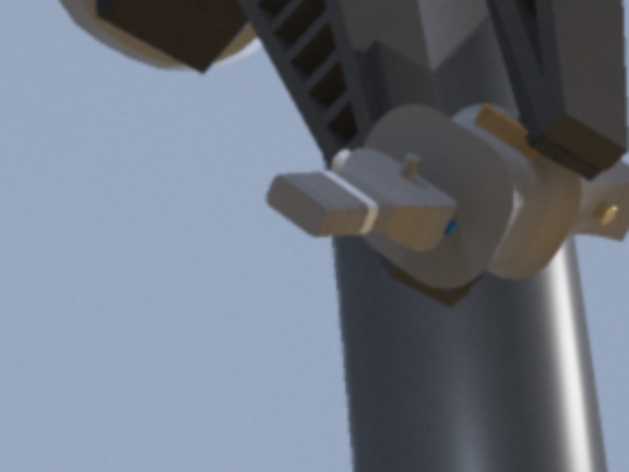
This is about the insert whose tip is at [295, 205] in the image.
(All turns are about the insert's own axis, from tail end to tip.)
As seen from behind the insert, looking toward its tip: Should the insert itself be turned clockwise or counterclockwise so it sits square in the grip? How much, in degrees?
counterclockwise, 21°
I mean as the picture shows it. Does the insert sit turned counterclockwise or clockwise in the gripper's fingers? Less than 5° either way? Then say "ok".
counterclockwise
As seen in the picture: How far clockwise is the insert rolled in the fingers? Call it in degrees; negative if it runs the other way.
-21
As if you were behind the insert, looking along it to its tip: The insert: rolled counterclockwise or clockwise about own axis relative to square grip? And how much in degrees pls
clockwise, 21°
